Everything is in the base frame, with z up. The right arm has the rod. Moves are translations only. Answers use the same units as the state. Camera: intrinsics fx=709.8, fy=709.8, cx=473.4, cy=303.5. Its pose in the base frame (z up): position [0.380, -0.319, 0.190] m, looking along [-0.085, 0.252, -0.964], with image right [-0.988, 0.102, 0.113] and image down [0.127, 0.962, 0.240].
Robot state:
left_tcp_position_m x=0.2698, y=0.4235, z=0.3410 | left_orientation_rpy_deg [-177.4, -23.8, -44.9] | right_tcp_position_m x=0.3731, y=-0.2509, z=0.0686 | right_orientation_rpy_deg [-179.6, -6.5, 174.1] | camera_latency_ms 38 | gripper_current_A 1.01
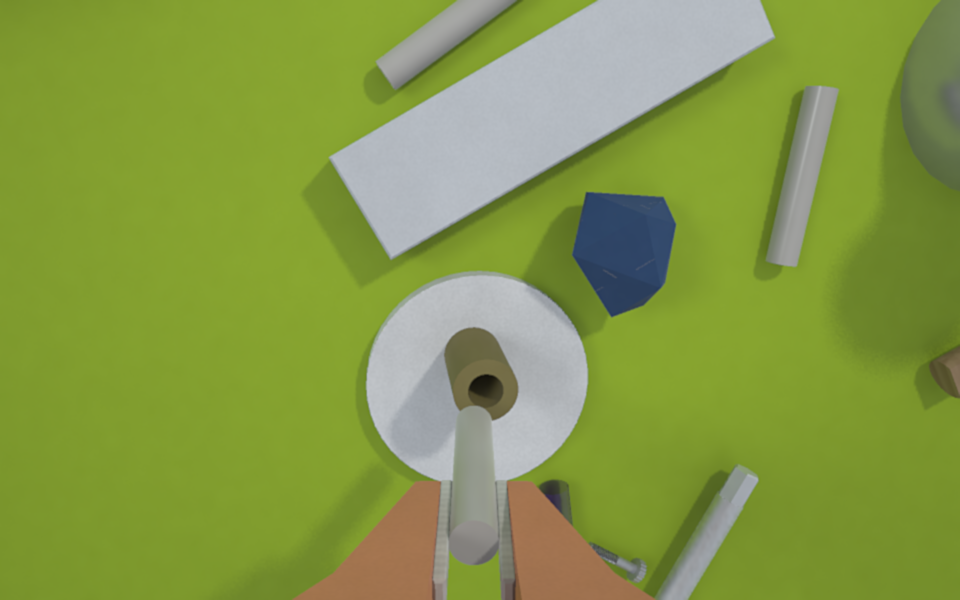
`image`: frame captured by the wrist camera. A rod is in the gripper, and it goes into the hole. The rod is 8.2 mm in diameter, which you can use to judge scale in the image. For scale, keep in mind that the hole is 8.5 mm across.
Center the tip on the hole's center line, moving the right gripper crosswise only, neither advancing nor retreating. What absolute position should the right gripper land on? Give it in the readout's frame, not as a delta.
x=0.3690, y=-0.2554, z=0.0686

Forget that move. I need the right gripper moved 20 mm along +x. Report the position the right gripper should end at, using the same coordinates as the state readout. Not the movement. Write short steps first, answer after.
Now at x=0.3731, y=-0.2509, z=0.0686
Move by x=0.0200, y=0.0000, z=0.0000
x: 0.3731 + 0.0200 = 0.3931
y: -0.2509 + 0.0000 = -0.2509
z: 0.0686 + 0.0000 = 0.0686
Answer: x=0.3931, y=-0.2509, z=0.0686
